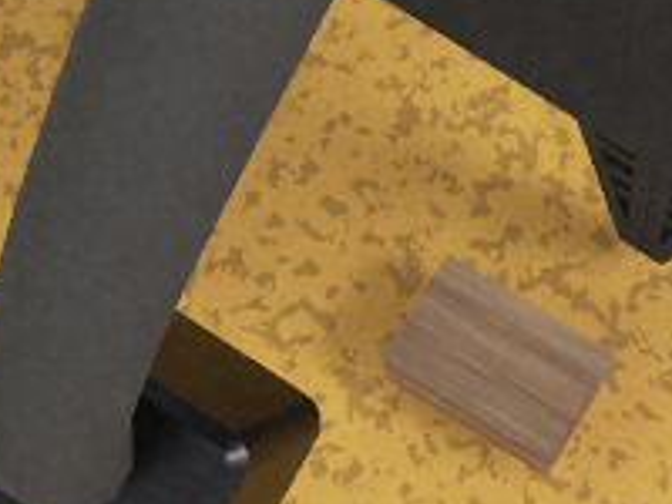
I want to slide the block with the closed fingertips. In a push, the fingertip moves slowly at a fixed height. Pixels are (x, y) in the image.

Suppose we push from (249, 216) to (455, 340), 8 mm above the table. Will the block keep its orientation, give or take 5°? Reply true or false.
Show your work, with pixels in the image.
In the image, it goes mostly right.
The center of mass is at (498, 366).
The push's line passes through the center of mass.
Pushing right, through the center of mass, slides it with almost no turn.
Answer: true
